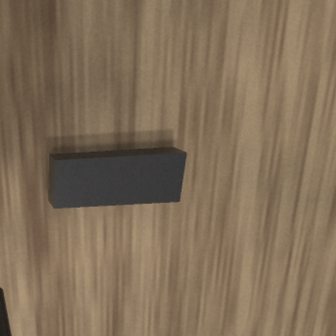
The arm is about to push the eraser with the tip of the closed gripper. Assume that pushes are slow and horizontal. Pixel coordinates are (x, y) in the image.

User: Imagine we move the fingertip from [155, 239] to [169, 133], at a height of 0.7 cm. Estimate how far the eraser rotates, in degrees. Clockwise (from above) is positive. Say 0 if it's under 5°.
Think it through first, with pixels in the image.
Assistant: In the image, it goes mostly up.
The center of mass is at [113, 177].
The push's line passes right of the center of mass.
Pushing up, right of the center of mass, turns it counterclockwise.
Answer: -62
